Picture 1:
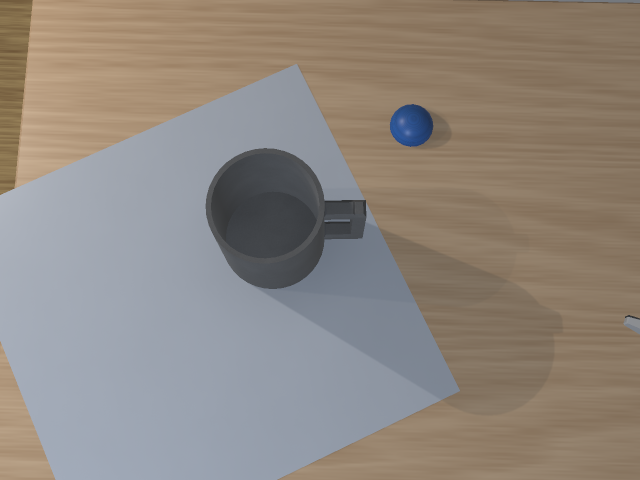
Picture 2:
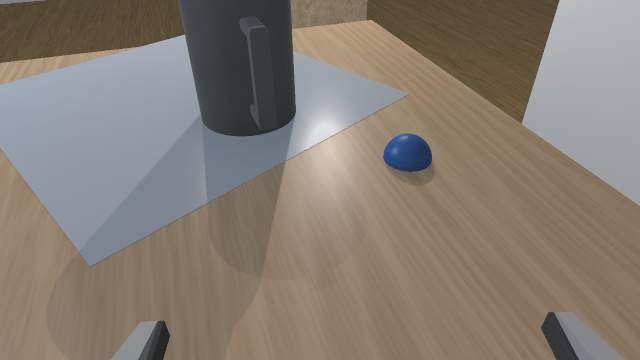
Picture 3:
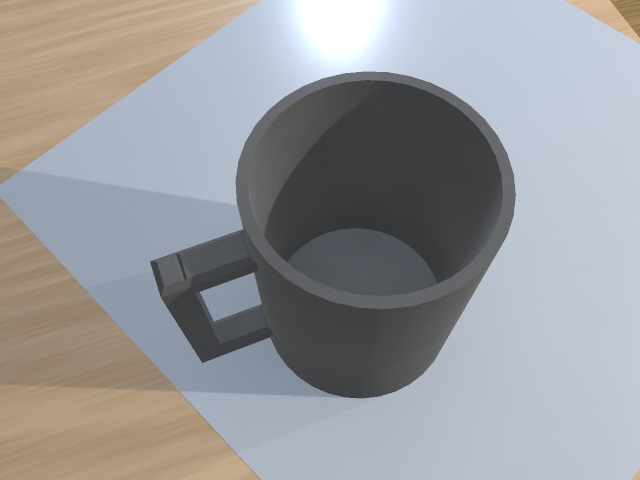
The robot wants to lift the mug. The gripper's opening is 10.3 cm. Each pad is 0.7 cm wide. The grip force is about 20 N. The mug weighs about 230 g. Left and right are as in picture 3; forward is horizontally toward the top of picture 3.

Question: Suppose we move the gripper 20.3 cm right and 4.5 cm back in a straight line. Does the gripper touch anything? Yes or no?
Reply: No
